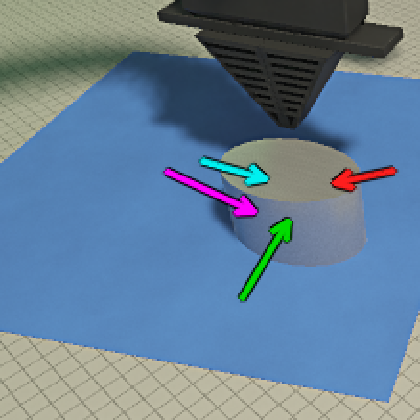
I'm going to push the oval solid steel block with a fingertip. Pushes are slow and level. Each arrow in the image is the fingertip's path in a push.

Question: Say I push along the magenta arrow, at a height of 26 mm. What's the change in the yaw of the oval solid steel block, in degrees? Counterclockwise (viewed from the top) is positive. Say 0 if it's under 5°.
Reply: 19
